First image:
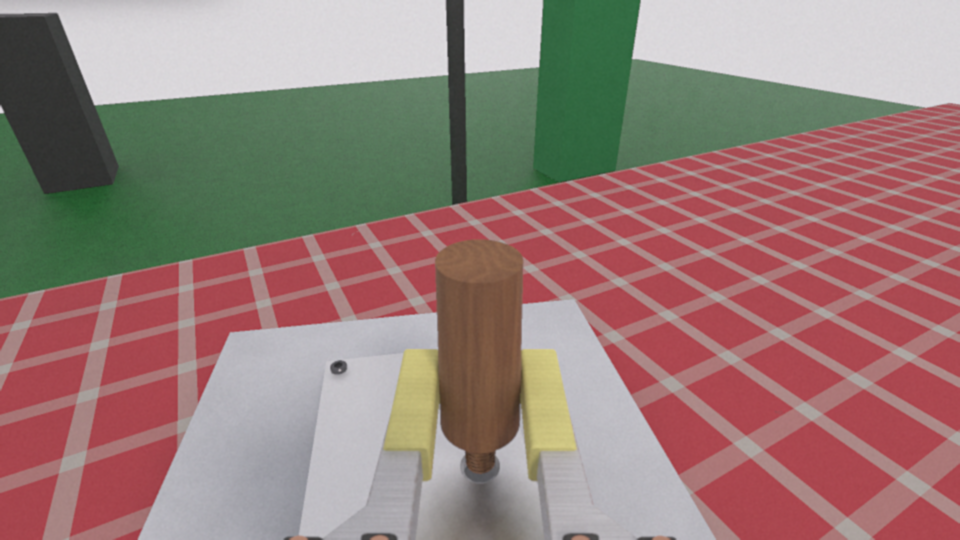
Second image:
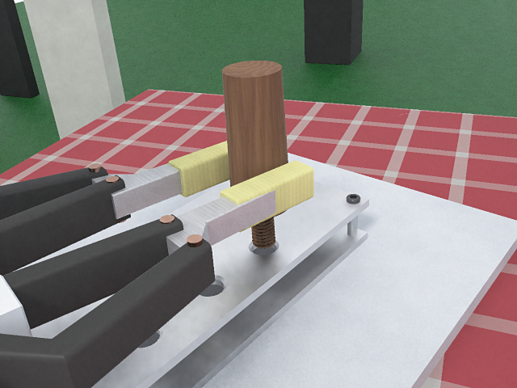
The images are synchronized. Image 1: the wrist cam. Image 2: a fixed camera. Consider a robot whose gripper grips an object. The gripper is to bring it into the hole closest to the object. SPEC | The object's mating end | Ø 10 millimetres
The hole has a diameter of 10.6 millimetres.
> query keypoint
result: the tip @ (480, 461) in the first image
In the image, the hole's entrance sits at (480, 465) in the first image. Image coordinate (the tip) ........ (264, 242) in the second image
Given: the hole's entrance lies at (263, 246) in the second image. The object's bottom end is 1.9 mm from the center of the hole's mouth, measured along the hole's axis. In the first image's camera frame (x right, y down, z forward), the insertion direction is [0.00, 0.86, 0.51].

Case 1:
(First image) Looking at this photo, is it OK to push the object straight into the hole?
Yes. It's lined up and straight, so push it straight in.
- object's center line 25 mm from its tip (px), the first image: (480, 405)
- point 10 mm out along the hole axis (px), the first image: (480, 444)
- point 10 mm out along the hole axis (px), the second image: (262, 226)
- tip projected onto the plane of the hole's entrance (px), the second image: (264, 245)
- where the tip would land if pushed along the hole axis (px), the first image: (480, 465)
